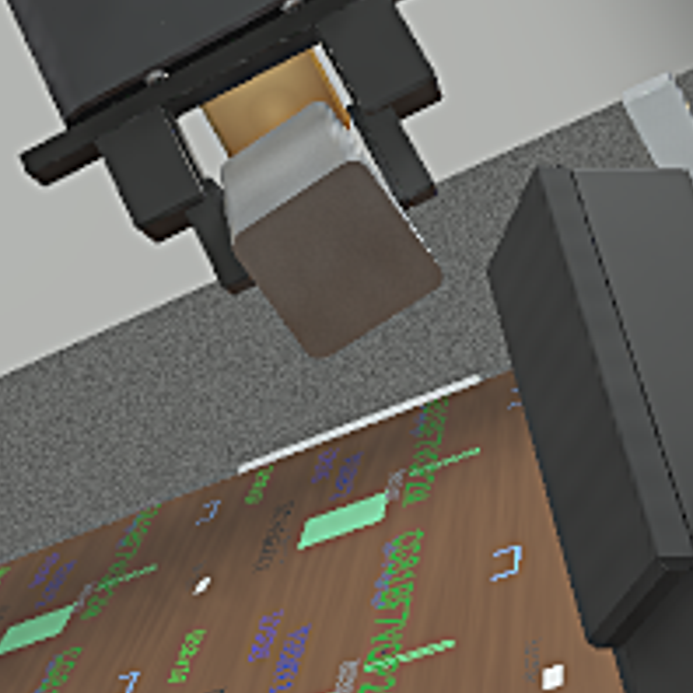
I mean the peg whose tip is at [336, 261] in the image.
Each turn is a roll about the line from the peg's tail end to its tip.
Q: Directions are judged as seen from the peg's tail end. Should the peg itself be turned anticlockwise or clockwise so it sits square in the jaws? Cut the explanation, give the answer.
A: anticlockwise
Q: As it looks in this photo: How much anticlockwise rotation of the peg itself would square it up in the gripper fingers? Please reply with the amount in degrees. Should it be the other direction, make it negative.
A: -7
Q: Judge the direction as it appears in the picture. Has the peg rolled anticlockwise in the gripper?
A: yes
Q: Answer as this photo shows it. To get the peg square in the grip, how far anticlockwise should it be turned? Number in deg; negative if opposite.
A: -7
